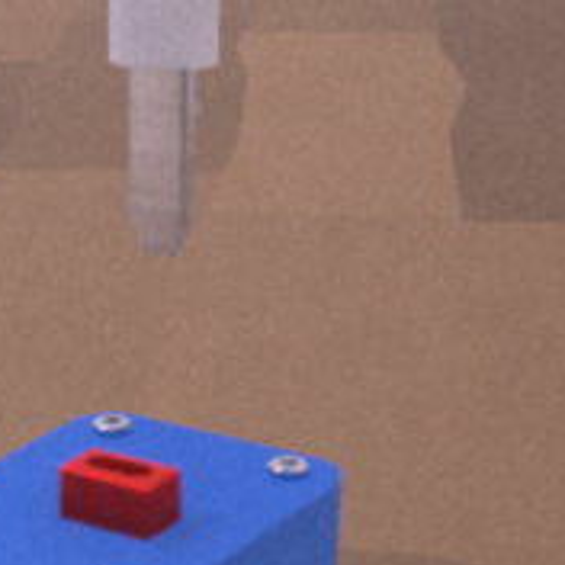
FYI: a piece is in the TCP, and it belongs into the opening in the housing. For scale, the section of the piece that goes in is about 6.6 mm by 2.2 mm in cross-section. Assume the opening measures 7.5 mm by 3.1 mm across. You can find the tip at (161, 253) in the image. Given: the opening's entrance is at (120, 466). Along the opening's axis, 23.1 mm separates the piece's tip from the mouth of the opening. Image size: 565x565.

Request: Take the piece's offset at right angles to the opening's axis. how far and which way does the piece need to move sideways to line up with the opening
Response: 3.6 mm left
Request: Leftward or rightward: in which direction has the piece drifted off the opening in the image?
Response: Rightward
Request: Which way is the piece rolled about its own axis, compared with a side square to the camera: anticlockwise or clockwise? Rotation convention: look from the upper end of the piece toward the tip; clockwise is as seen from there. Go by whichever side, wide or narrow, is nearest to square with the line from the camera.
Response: Clockwise
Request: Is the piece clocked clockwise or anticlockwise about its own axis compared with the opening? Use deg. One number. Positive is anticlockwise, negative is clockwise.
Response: 0
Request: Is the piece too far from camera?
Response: No
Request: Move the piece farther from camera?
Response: Yes
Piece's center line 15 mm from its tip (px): (162, 85)
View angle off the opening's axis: 67 deg
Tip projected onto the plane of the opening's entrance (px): (157, 488)
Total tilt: 2 deg
